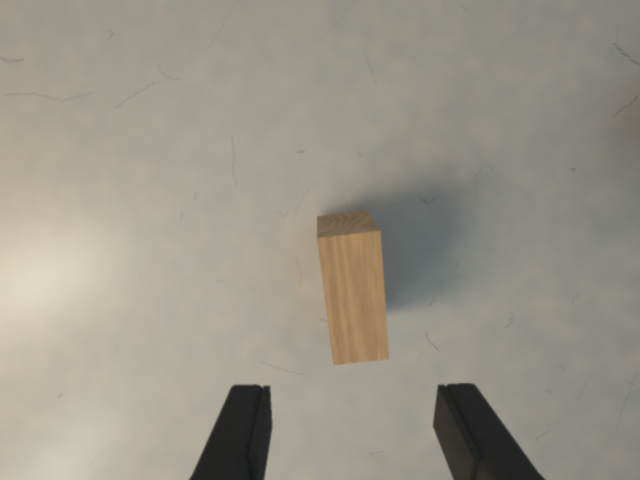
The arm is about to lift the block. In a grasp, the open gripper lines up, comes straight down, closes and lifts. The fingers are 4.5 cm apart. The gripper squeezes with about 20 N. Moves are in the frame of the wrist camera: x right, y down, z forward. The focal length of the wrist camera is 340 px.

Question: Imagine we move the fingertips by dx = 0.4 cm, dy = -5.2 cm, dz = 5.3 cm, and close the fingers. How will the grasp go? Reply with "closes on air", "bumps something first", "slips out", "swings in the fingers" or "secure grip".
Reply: secure grip
